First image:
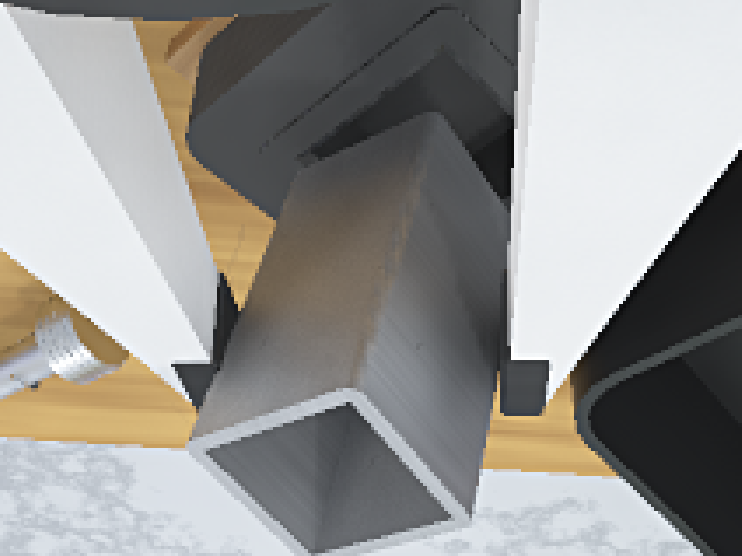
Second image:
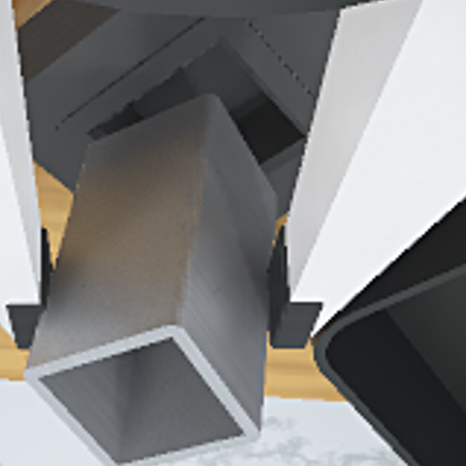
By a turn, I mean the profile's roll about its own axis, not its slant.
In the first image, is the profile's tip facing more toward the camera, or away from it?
away

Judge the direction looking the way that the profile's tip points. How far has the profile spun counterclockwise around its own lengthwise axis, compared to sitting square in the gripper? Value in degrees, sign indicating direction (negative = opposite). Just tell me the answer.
31

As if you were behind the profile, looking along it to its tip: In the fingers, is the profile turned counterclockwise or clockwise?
counterclockwise

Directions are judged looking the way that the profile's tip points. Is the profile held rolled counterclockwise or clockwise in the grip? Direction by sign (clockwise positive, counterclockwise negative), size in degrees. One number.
-31
